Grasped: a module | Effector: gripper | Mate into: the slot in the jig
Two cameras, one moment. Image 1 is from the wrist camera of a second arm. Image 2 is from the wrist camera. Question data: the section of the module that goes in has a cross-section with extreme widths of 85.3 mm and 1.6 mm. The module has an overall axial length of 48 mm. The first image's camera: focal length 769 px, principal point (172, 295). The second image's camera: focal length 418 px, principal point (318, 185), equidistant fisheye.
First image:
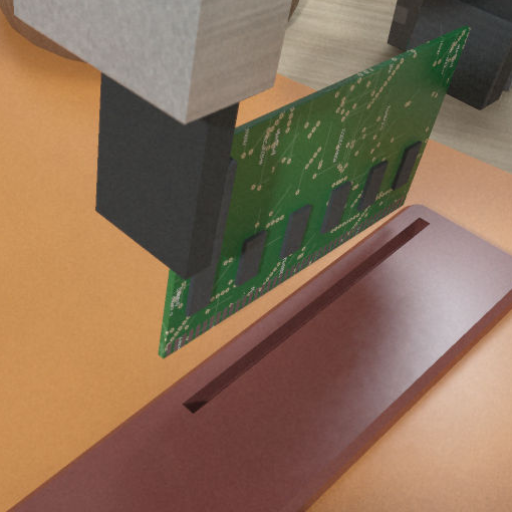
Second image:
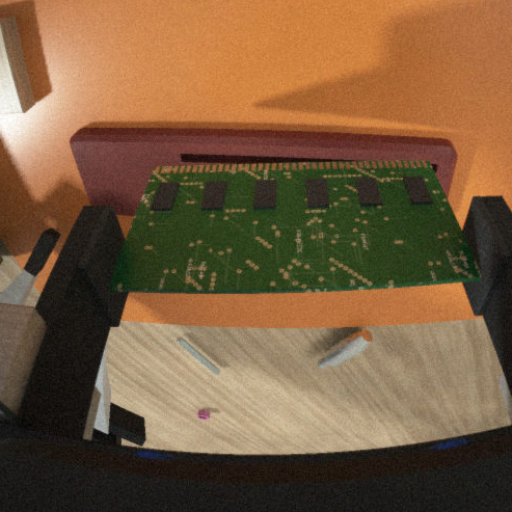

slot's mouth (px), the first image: (319, 304)
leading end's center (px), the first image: (296, 270)
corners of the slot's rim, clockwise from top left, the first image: (183, 403), (418, 217), (429, 224), (194, 413)
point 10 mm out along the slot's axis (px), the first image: (326, 274)
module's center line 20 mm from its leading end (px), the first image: (316, 200)
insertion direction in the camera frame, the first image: [-0.01, 0.67, 0.74]
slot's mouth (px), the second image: (307, 162)
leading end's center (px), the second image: (291, 164)
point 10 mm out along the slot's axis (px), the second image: (304, 180)
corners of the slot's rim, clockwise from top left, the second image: (181, 153), (437, 164), (435, 172), (182, 161)
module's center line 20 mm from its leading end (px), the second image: (292, 207)
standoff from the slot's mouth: 9.8 mm
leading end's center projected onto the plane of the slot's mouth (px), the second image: (295, 147)
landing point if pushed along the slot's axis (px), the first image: (291, 299)
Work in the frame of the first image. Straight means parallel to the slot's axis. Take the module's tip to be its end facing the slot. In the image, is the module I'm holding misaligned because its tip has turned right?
No
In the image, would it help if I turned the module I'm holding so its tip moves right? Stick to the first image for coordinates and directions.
Yes
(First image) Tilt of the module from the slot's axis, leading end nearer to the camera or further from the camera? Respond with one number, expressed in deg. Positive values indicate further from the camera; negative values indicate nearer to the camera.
-5
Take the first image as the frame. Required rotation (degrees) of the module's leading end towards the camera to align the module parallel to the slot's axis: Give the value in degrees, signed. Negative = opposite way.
-5
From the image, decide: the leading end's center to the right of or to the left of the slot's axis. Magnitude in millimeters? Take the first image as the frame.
6.8 mm left
